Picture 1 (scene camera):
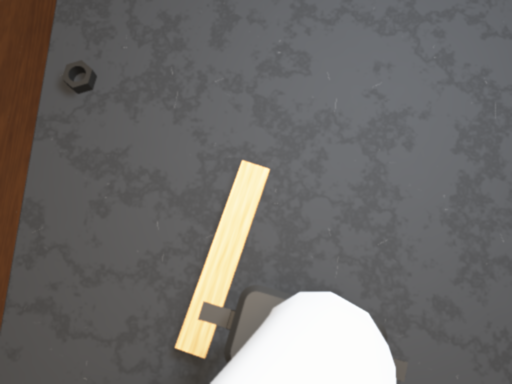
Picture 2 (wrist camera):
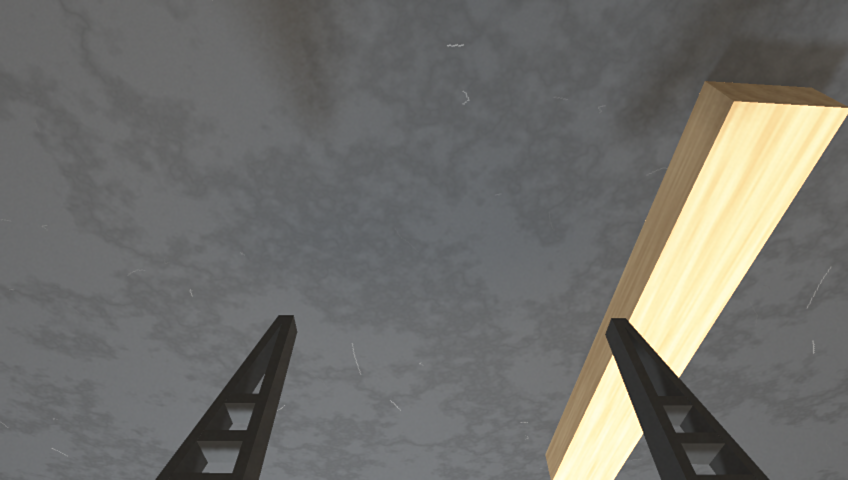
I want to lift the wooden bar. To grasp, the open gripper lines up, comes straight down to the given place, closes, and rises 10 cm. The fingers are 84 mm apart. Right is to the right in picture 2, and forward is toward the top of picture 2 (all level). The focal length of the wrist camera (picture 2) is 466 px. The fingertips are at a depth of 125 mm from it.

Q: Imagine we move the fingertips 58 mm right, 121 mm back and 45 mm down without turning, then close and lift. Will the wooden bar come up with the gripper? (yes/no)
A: yes

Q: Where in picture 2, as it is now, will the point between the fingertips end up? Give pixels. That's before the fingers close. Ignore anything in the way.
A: [553, 422]

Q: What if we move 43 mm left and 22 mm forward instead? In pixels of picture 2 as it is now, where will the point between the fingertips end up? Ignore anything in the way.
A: [277, 262]

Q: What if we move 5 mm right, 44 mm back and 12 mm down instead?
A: [461, 384]
